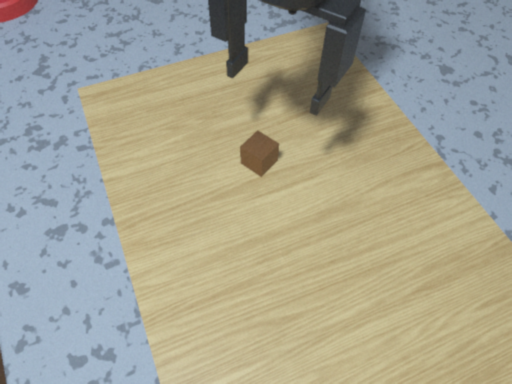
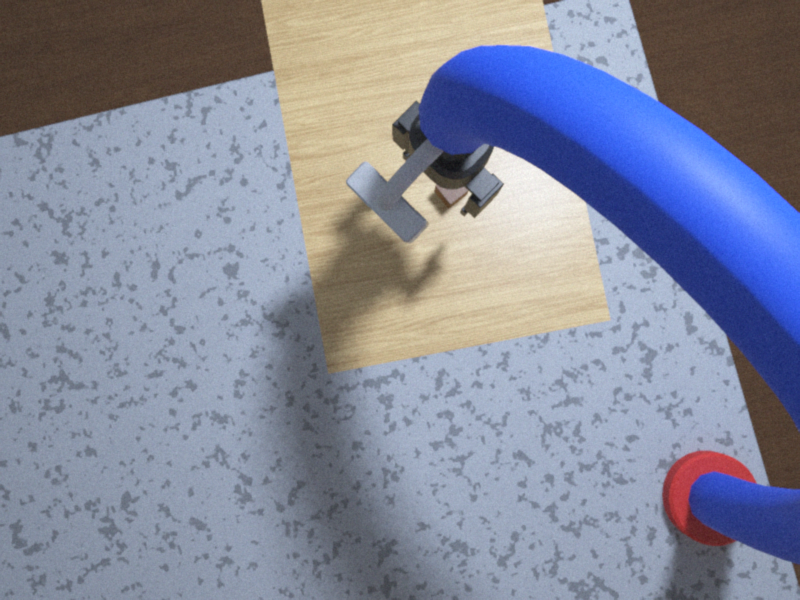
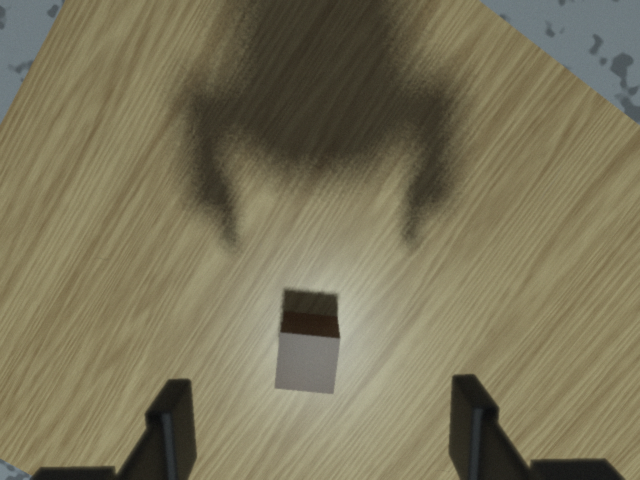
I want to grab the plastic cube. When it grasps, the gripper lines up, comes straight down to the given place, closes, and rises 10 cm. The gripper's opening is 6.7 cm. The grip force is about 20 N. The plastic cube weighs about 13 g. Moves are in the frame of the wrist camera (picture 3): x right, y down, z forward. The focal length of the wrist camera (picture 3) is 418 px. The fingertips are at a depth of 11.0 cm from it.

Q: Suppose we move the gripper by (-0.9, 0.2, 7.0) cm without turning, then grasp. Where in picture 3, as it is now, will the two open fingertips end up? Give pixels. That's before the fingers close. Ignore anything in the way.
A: (222, 353) and (377, 350)

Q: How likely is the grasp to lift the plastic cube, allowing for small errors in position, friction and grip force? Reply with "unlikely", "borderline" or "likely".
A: likely

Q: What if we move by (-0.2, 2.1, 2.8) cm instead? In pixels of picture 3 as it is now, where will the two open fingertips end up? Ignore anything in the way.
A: (213, 446) and (416, 443)

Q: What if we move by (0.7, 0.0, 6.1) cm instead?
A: (255, 354) and (419, 352)
